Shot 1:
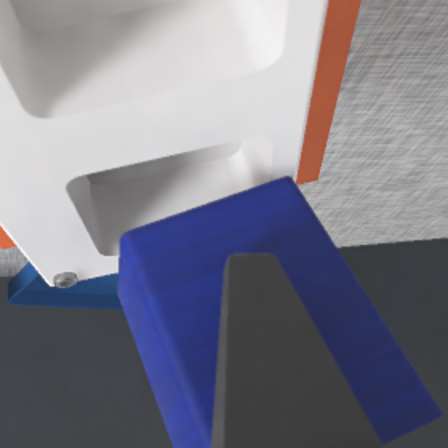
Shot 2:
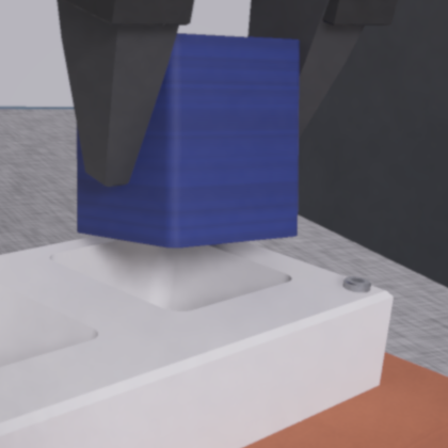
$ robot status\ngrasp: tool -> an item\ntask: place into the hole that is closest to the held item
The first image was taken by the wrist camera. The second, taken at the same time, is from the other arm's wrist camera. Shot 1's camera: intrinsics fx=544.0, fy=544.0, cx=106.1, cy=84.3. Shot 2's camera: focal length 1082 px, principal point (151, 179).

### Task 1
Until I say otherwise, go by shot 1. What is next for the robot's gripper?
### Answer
Tilt the item's rear end 11° to the left and 4° nearer to the camera, pivoting on its leading end. Turn it 10° anticlockwise, as seen from its rear end. Shift the item 2.4 mm to the left and 6.7 mm nearer to the camera. Then slide it straight in.

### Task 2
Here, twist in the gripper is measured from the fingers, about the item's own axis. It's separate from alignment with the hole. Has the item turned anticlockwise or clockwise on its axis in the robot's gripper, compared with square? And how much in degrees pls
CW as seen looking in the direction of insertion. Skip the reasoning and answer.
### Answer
0°

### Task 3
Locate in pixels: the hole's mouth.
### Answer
(176, 204)

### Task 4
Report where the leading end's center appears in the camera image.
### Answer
(197, 240)

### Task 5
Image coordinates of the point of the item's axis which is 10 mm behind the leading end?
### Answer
(220, 287)

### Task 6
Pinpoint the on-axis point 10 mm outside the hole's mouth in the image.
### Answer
(188, 252)

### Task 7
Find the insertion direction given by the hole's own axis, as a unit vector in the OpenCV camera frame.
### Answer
[-0.14, -0.76, 0.63]

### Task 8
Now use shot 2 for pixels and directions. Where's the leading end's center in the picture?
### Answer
(185, 234)

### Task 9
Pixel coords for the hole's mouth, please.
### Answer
(171, 267)

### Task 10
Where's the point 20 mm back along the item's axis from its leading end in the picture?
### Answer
(186, 138)

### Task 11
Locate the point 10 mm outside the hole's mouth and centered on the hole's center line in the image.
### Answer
(176, 220)

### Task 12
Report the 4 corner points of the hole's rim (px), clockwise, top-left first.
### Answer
(41, 256), (166, 230), (299, 278), (177, 314)

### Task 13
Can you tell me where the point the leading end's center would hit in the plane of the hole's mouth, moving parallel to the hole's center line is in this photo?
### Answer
(183, 258)

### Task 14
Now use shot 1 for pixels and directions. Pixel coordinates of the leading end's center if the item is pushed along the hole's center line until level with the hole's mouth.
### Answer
(191, 215)

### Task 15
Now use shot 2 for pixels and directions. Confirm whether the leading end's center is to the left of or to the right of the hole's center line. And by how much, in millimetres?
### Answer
right, 2.2 mm

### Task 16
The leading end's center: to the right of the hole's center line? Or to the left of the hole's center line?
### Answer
right
